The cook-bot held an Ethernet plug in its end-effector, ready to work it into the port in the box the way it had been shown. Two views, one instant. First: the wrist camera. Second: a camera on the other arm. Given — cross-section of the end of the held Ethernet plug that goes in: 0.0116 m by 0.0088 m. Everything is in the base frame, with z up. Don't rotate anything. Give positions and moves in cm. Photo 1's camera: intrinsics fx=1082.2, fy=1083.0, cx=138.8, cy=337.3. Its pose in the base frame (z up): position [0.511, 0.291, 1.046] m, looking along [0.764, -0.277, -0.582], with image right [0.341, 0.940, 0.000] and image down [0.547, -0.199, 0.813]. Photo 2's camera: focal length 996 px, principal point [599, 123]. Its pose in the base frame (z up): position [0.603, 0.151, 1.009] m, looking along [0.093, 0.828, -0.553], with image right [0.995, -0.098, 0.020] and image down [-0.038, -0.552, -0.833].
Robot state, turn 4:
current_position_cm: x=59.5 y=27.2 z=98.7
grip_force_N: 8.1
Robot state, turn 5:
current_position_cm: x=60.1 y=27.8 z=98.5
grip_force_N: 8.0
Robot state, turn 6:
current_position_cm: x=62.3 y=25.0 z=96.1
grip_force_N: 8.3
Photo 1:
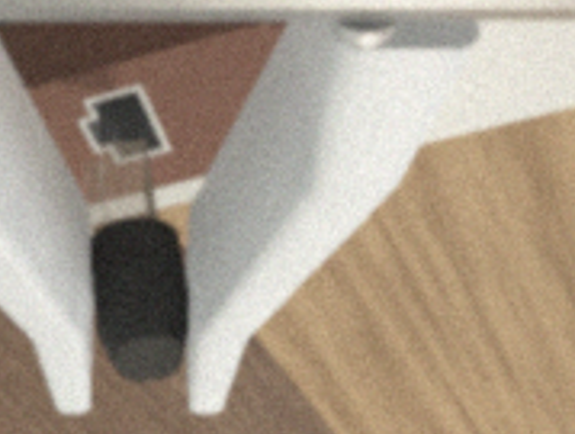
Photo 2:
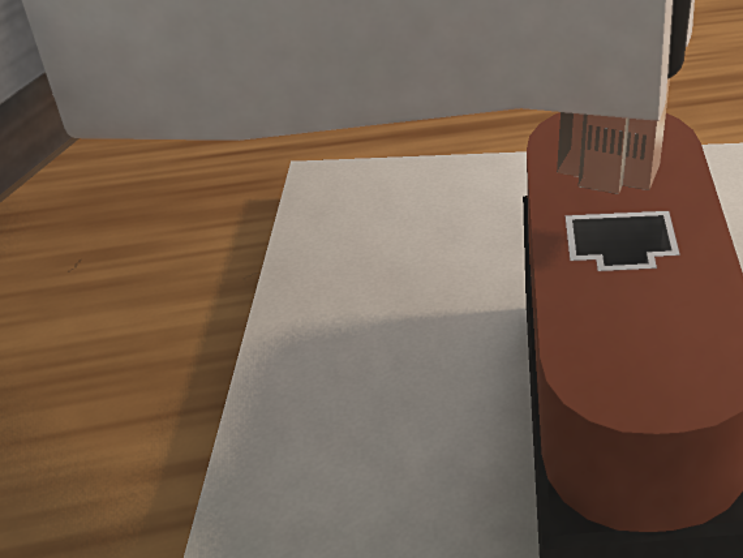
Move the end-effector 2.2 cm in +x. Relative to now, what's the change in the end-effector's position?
x=2.2 y=0.0 z=0.0
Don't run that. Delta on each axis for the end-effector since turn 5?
x=2.2 y=-2.8 z=-2.4
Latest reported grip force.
8.3 N
